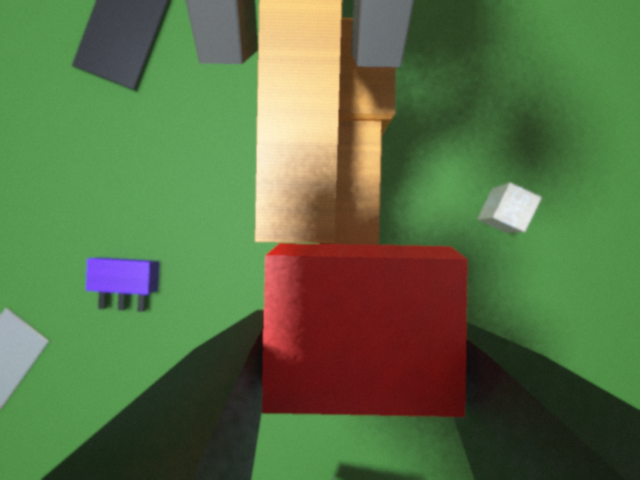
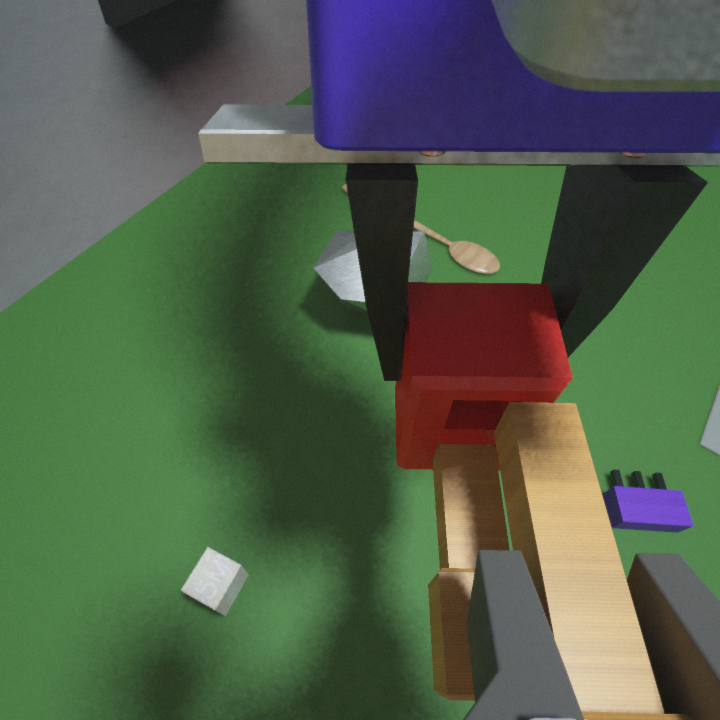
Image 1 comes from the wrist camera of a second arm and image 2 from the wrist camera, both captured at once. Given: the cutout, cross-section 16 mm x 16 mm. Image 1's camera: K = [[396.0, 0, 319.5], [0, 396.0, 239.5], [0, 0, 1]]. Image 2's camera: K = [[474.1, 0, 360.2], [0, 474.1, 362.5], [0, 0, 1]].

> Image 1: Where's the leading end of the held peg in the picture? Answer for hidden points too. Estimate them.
(297, 240)
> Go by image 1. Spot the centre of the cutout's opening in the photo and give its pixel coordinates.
(356, 244)
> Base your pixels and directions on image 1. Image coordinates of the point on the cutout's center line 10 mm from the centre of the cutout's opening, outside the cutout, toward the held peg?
(356, 197)
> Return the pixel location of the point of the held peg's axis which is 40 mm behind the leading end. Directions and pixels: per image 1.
(301, 46)
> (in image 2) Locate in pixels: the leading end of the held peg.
(532, 418)
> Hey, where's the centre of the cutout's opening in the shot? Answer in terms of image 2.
(480, 415)
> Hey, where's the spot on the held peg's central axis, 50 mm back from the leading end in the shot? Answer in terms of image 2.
(585, 661)
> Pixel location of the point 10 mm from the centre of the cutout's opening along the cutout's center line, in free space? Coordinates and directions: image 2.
(486, 454)
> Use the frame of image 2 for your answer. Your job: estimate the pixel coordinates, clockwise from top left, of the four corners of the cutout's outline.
(453, 400), (523, 400), (505, 430), (443, 429)
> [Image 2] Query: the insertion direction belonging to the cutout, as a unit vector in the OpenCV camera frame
[0.02, -0.84, 0.54]
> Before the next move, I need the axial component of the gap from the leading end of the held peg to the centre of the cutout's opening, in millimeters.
1 mm
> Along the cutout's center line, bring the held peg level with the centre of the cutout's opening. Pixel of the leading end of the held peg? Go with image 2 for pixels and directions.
(532, 416)
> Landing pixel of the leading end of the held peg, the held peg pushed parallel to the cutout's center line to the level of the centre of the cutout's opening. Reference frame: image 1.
(297, 243)
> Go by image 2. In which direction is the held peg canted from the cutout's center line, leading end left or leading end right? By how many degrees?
left, 1°
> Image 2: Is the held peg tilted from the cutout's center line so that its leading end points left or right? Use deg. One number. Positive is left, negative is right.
+1
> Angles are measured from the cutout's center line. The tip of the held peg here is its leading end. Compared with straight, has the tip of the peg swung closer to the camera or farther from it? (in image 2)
farther
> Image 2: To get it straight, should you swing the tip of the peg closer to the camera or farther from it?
closer
